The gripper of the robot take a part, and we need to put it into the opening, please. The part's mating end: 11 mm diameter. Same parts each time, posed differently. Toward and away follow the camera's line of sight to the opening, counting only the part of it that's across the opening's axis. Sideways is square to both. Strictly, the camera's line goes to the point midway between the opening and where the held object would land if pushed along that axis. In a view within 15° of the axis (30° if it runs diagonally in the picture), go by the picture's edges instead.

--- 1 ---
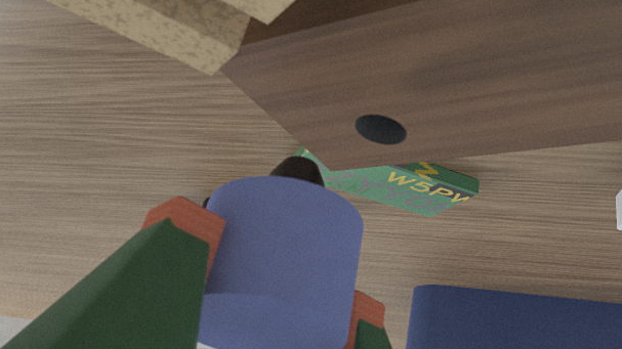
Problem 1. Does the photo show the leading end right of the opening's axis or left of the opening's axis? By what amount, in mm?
13.2 mm left
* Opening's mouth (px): [380, 130]

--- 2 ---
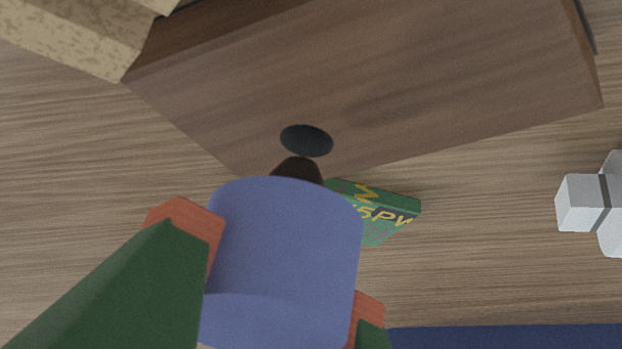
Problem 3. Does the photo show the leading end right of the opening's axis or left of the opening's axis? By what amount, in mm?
0.0 mm
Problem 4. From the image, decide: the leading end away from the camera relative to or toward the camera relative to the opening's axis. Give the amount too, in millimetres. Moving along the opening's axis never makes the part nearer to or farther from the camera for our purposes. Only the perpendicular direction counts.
0.0 mm
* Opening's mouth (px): [306, 141]

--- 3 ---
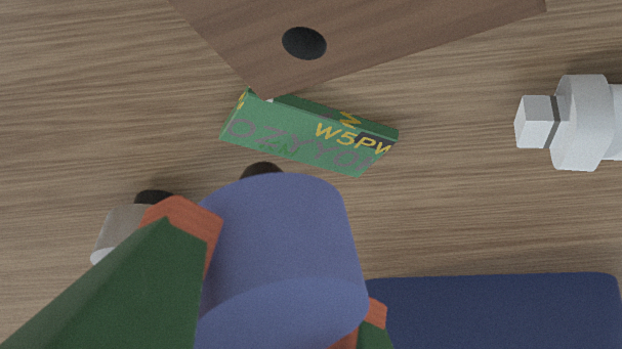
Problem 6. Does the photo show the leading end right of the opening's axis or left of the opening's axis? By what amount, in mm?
1.5 mm left
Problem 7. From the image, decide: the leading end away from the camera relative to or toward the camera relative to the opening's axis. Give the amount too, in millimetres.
1.0 mm toward
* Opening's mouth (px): [304, 43]
